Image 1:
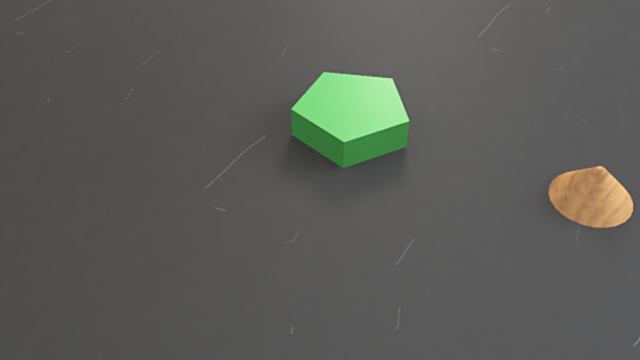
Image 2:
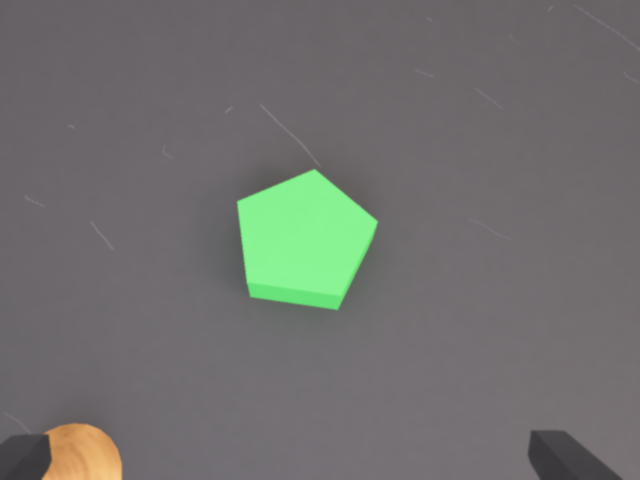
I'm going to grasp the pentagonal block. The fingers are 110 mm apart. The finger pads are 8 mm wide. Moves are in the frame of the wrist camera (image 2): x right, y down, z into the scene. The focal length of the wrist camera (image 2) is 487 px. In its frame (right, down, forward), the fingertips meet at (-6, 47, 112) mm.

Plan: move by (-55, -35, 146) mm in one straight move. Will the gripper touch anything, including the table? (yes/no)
yes

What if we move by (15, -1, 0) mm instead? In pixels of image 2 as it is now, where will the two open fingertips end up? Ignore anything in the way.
(116, 441) and (591, 437)
